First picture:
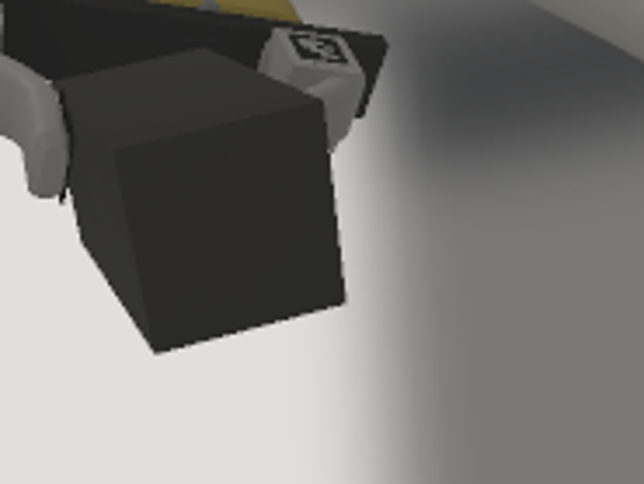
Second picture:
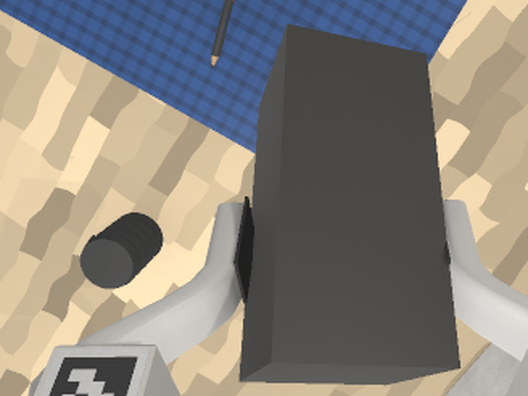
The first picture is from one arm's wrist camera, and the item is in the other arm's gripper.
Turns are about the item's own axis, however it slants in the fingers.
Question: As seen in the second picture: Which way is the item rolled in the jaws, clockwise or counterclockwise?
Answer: clockwise
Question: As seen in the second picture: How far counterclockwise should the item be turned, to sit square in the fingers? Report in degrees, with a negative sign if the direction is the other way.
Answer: 19
